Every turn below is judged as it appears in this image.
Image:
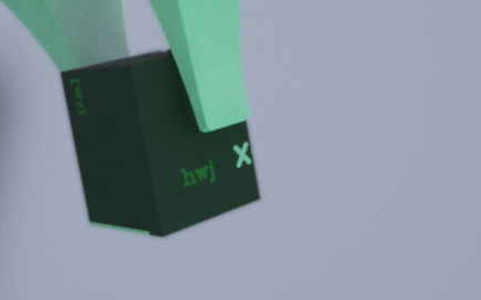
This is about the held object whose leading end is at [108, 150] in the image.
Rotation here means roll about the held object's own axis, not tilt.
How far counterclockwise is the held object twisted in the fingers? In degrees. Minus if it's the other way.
-11

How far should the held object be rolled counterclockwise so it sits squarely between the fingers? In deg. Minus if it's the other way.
+11
